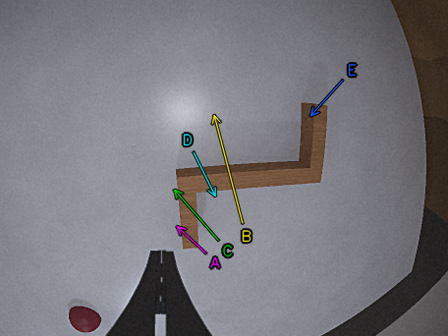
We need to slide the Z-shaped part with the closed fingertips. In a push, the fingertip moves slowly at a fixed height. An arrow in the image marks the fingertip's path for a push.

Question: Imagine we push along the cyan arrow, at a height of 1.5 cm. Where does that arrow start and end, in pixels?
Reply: From (193, 152) to (215, 195)

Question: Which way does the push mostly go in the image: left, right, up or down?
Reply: down

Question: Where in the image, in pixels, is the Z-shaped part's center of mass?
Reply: (253, 174)

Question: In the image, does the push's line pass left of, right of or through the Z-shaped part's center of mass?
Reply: Left of it

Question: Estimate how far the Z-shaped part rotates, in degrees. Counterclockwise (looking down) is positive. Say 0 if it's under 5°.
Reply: 16
